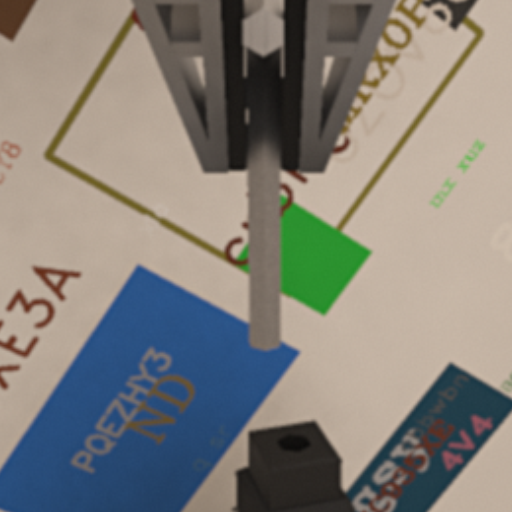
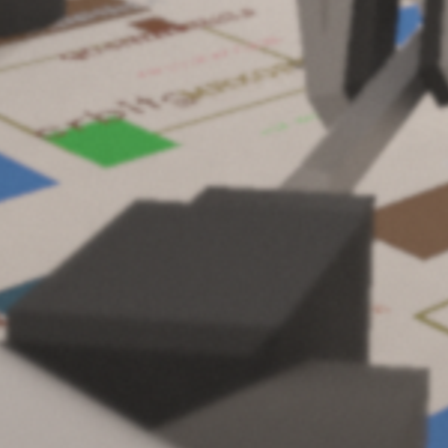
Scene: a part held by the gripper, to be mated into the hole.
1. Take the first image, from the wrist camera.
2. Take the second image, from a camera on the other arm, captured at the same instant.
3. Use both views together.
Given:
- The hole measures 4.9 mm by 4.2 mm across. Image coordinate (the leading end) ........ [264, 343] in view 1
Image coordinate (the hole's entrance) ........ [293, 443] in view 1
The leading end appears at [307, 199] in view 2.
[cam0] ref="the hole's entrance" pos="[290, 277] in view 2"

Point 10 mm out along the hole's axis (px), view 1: [294, 378]
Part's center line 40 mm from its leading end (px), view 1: [263, 20]
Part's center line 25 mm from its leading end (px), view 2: [401, 84]
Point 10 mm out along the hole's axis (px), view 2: [339, 218]
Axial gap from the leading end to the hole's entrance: 15 mm
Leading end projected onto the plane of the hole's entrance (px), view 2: [228, 287]
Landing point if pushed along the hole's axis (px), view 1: [266, 444]
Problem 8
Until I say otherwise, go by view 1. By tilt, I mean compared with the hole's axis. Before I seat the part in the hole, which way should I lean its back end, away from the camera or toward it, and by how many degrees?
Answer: Away from the camera, by 1.8 degrees.
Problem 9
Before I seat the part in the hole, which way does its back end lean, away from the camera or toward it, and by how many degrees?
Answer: Toward the camera, by 1.8 degrees.
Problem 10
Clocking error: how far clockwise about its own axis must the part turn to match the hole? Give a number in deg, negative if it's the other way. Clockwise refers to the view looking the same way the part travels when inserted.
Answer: -16.4
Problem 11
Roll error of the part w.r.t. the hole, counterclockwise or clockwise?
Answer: Clockwise
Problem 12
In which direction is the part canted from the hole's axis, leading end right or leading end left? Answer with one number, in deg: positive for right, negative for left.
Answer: -0.4
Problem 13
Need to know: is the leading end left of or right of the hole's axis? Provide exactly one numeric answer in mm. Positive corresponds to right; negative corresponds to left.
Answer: -4
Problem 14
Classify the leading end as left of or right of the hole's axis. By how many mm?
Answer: Left, 4 mm
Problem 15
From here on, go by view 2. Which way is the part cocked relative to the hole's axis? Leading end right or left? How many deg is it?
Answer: 0.0°
